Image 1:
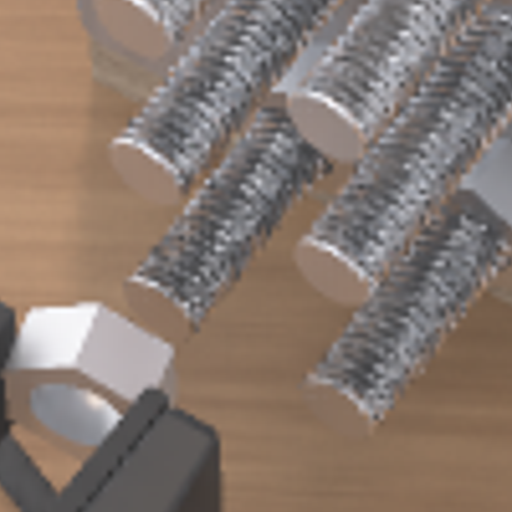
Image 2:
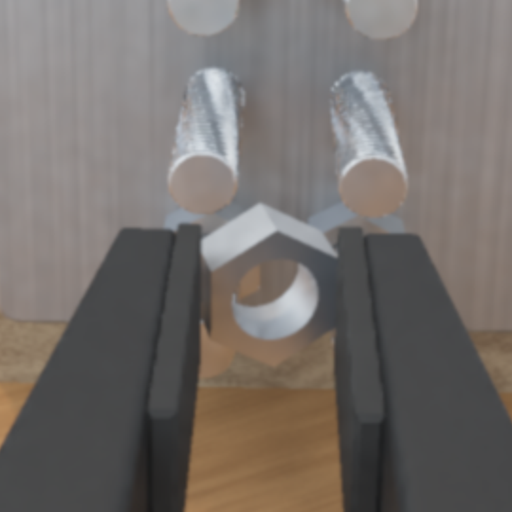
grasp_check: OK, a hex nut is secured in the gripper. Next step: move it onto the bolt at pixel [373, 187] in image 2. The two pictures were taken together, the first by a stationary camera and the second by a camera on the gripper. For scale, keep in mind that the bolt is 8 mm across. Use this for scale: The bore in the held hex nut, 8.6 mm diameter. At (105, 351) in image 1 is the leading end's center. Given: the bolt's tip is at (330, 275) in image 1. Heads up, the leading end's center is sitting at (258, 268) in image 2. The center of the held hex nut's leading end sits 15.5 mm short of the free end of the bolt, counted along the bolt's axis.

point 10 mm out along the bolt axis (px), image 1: (263, 358)
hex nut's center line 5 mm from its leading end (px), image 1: (84, 398)
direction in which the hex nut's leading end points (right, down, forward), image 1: [0.33, -0.81, 0.48]
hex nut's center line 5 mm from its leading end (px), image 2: (270, 291)
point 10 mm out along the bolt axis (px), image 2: (379, 226)
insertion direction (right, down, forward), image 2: [0.01, -0.30, 0.95]
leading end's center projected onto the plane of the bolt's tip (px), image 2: (260, 204)
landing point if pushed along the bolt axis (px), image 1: (208, 224)

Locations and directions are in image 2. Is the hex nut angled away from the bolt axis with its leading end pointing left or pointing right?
left

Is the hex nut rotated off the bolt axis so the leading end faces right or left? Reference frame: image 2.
left

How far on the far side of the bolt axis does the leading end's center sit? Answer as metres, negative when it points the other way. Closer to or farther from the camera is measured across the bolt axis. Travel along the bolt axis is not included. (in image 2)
0.001

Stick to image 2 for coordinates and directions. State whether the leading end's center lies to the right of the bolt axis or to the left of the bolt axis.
left

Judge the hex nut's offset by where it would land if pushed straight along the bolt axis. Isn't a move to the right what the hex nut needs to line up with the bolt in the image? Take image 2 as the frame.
Yes

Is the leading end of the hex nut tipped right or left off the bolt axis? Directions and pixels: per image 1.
left

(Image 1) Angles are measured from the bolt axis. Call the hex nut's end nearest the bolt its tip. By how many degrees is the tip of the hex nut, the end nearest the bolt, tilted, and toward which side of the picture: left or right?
14° to the left
